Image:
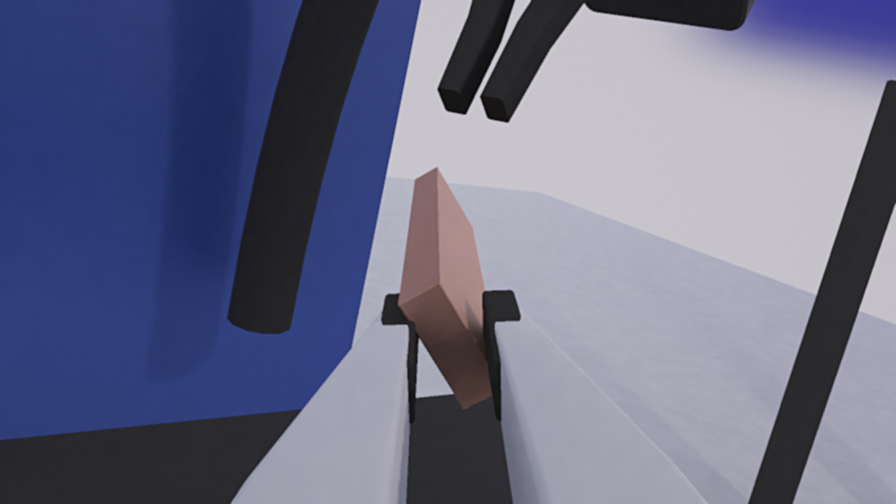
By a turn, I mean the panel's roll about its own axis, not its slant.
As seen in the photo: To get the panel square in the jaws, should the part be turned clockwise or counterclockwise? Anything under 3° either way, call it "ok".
Clockwise
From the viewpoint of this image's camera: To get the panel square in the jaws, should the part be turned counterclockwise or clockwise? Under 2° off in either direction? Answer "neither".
Clockwise
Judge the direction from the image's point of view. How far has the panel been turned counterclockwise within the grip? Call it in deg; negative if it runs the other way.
+28
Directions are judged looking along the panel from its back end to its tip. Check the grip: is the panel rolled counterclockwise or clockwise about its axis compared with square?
Counterclockwise
